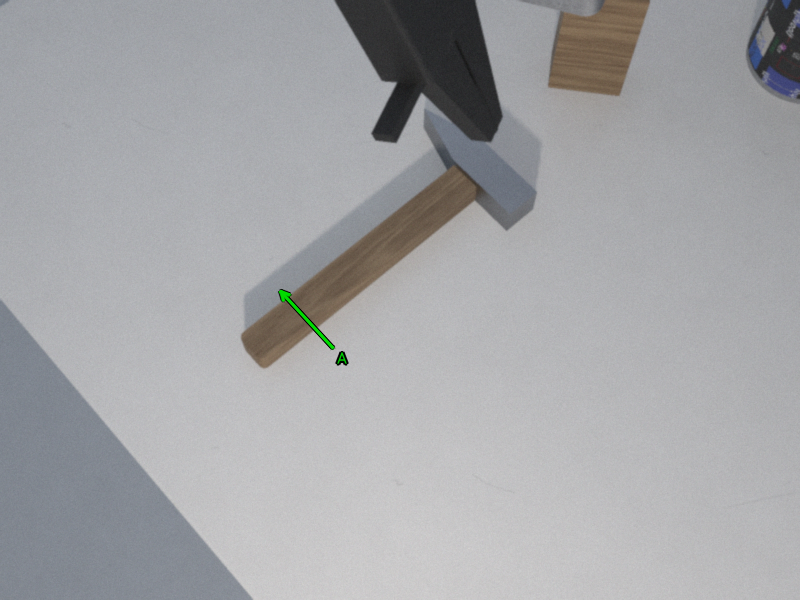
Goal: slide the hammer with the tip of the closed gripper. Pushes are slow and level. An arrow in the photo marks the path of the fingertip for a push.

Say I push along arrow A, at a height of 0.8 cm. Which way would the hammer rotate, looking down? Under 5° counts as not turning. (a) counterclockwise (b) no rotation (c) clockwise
c

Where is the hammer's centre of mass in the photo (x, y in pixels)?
(468, 183)
